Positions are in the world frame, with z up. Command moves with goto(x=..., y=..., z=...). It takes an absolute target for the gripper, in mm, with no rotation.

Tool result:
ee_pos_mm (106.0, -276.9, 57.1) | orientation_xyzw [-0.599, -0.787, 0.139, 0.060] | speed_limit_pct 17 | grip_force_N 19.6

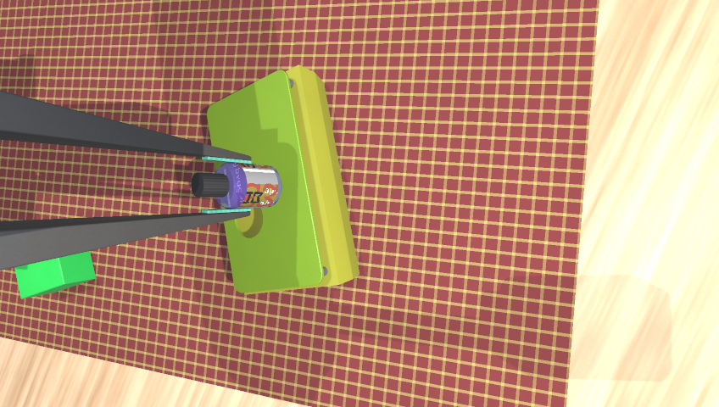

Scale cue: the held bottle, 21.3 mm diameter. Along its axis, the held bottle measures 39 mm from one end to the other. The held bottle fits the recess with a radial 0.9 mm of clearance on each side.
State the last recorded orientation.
[-0.599, -0.787, 0.139, 0.060]
